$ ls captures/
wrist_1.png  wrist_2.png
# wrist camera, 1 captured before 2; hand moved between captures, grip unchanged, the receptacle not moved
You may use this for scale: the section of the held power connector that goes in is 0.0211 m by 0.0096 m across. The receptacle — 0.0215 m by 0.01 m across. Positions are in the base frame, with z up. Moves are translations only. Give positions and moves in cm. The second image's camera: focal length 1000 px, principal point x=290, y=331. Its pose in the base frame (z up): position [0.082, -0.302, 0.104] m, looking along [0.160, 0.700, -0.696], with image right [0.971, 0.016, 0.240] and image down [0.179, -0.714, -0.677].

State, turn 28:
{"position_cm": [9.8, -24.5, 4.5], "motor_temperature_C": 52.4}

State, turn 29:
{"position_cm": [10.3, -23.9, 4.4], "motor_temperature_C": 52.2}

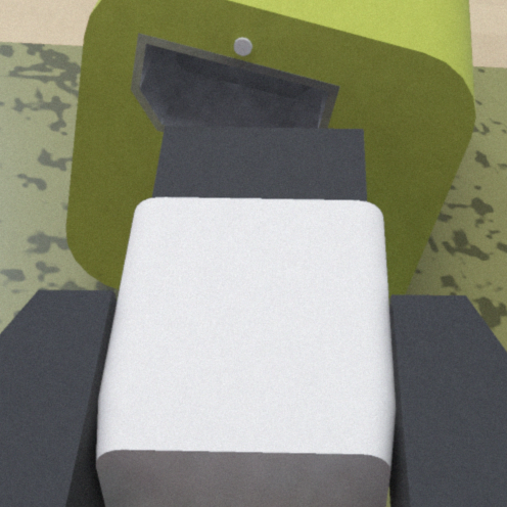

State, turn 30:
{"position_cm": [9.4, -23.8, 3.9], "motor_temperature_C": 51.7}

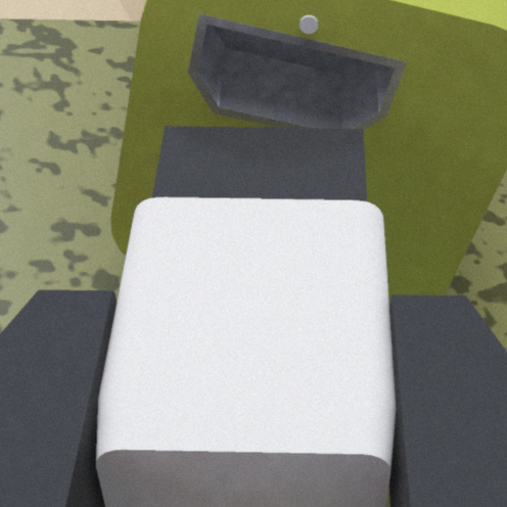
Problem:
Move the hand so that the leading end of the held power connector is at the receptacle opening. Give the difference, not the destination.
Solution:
[0.2, 1.0, 0.4]
